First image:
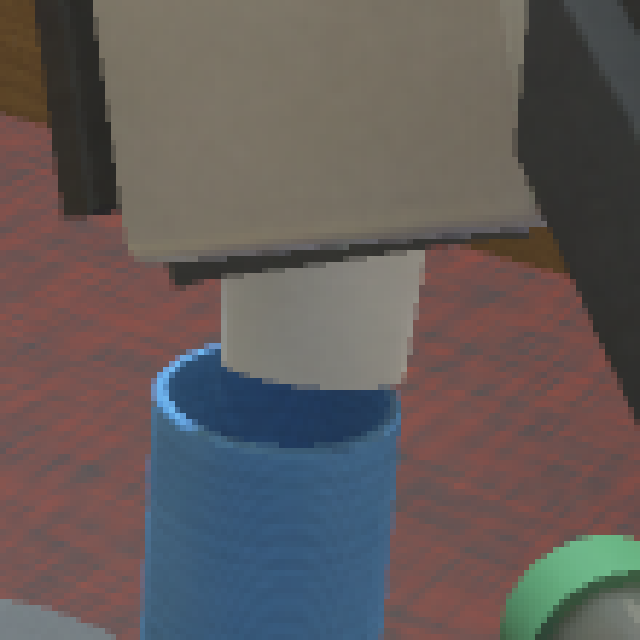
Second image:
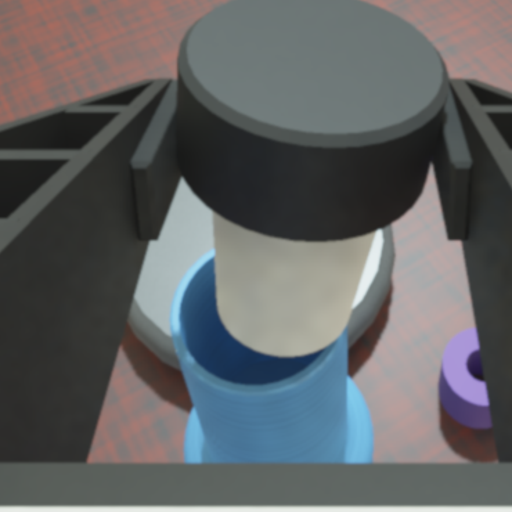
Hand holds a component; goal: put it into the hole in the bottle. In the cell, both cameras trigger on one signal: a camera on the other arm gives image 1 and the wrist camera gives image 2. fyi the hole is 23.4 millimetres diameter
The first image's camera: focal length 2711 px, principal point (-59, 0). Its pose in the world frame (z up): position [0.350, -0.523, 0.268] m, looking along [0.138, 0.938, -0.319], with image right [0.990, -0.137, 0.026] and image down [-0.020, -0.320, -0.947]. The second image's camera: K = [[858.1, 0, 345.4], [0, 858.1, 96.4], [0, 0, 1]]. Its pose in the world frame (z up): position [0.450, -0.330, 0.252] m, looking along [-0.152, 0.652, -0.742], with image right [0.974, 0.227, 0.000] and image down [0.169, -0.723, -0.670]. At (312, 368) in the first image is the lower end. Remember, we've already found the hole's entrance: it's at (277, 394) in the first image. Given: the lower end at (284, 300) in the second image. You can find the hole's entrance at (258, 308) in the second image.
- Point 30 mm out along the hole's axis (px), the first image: (296, 129)
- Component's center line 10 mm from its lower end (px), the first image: (320, 274)
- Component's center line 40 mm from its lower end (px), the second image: (313, 73)
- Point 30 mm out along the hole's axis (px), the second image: (240, 187)
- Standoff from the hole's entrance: 2.5 mm
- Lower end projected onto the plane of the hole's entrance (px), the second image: (285, 309)
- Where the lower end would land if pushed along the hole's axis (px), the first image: (310, 389)
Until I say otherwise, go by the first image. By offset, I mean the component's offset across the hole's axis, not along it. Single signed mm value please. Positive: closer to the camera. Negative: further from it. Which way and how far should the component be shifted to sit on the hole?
1.8
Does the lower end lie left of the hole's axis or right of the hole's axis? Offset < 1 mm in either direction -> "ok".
Right
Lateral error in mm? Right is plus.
3.4 mm
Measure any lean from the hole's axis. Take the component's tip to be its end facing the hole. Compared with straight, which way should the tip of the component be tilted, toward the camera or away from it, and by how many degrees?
Away from the camera, 14.1°
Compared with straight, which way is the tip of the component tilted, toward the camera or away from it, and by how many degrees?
Toward the camera, 14.1°
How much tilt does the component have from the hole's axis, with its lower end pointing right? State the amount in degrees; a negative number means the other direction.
-0.4
